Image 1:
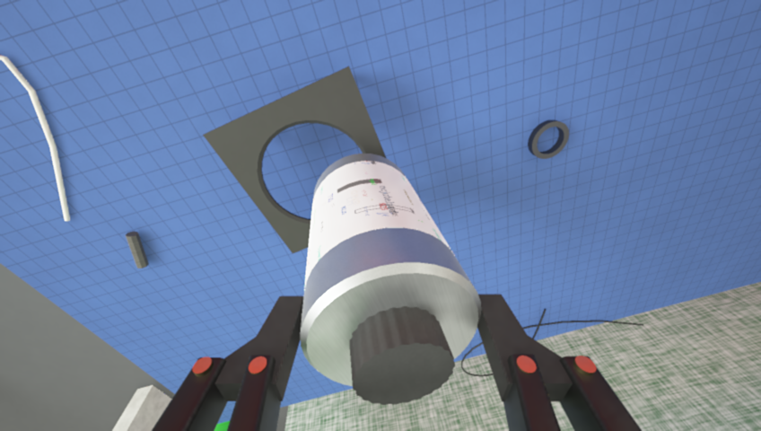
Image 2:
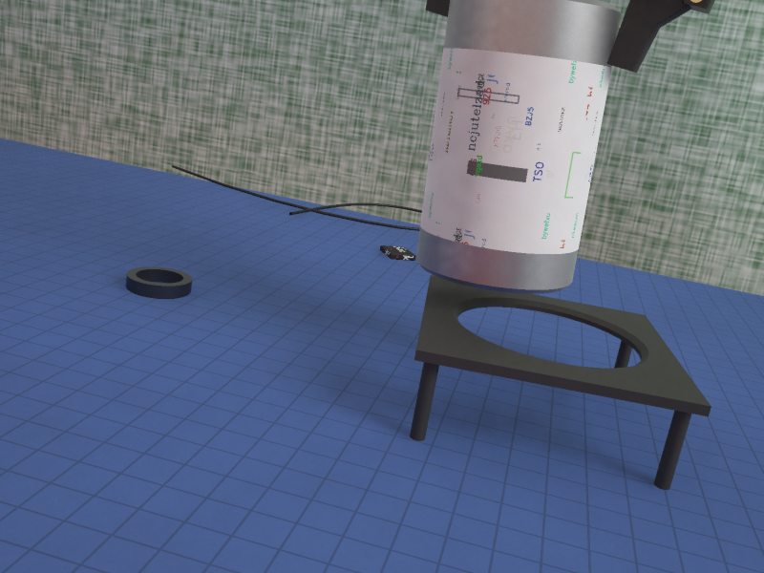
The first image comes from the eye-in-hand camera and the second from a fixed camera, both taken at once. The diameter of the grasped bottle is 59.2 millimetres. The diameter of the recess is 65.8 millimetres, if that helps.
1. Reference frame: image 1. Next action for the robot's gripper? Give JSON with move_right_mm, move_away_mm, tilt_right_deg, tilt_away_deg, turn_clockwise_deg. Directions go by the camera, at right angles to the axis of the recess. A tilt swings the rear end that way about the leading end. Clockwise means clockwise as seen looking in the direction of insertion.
{"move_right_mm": -29.1, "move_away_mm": -7.5, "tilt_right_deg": -3, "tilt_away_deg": 0, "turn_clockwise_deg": 0}
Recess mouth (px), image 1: [316, 177]
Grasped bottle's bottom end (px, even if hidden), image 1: [362, 198]
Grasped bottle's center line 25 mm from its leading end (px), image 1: [367, 219]
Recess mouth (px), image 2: [549, 329]
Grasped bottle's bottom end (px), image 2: [492, 273]
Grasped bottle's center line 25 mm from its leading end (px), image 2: [502, 208]
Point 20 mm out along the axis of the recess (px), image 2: [561, 275]
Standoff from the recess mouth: 11.6 mm
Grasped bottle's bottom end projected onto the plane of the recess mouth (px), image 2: [486, 301]
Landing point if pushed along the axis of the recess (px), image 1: [361, 190]
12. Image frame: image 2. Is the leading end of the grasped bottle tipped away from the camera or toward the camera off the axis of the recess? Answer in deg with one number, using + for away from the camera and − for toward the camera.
-1
